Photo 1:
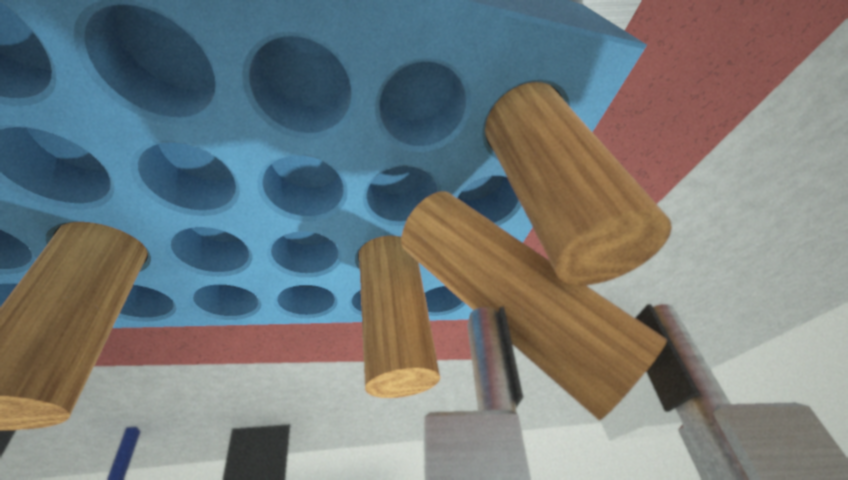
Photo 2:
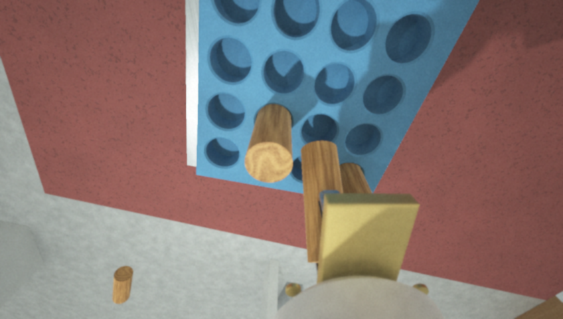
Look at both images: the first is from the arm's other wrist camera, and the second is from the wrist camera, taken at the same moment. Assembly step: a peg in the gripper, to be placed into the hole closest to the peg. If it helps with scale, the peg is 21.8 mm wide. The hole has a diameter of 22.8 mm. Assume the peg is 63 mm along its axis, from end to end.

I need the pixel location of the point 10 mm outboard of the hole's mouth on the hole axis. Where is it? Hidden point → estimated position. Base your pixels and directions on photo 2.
(321, 138)

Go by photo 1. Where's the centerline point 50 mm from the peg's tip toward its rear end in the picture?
(576, 337)

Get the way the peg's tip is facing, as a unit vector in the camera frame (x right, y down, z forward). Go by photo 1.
[-0.66, -0.54, 0.51]

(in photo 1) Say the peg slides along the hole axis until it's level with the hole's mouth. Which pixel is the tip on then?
(423, 199)

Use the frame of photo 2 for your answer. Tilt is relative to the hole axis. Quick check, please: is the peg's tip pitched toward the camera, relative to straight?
Yes

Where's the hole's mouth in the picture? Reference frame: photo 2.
(319, 131)

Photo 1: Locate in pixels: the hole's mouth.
(402, 198)

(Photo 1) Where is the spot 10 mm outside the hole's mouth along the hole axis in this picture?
(406, 220)

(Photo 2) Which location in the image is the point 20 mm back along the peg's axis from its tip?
(321, 180)

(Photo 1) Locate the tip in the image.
(429, 223)

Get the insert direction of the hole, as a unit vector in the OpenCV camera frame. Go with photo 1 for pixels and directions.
[-0.16, -0.74, 0.66]

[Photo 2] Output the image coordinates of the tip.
(318, 149)

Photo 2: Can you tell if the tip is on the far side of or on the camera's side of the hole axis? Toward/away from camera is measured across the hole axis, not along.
Far side

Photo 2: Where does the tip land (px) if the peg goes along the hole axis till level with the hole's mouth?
(316, 141)

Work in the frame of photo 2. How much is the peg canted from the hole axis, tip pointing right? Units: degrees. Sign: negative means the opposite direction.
7
